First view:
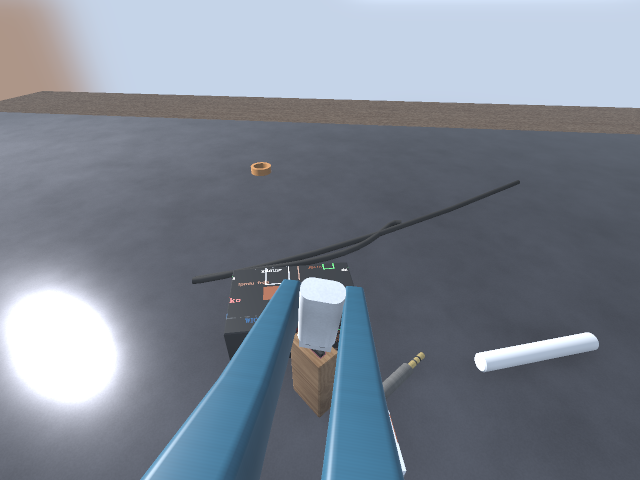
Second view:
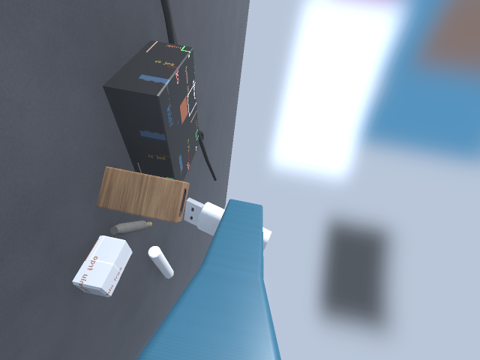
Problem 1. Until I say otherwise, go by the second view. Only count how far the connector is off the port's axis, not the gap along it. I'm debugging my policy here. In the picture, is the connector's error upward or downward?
Downward
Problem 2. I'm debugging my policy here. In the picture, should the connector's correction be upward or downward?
Upward
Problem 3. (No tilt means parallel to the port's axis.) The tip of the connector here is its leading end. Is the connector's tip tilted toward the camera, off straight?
No.
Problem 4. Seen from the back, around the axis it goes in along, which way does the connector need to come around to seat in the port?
Clockwise
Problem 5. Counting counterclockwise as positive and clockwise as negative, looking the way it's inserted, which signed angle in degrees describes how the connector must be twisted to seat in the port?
-39°
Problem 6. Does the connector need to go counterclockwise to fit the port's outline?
No
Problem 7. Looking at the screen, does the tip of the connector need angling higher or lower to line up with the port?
Lower
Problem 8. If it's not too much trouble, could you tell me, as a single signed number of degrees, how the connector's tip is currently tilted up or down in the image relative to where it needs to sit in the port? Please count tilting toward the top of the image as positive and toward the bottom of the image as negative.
+13°
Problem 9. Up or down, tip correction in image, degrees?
Down 13°
